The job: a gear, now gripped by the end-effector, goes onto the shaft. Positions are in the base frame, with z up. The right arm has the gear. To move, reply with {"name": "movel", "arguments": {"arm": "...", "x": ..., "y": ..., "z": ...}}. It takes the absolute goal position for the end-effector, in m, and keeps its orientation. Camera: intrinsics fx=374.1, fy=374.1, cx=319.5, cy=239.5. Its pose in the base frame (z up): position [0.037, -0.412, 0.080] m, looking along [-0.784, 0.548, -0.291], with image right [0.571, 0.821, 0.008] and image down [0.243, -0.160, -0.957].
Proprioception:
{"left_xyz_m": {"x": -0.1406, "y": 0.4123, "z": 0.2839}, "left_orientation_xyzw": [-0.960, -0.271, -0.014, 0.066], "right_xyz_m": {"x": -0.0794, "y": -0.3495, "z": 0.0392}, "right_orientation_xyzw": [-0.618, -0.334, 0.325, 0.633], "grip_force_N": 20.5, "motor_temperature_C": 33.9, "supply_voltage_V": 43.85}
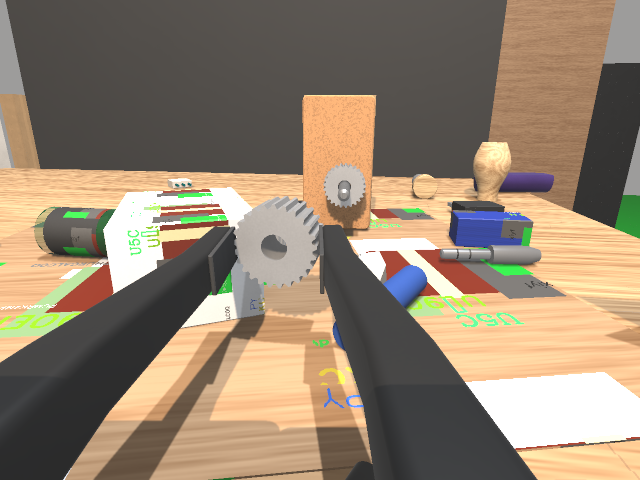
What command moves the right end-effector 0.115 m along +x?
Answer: {"name": "movel", "arguments": {"arm": "right", "x": 0.0356, "y": -0.3495, "z": 0.0392}}

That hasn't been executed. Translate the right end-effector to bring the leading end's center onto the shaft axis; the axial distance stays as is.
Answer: {"name": "movel", "arguments": {"arm": "right", "x": -0.0660, "y": -0.3330, "z": 0.0388}}
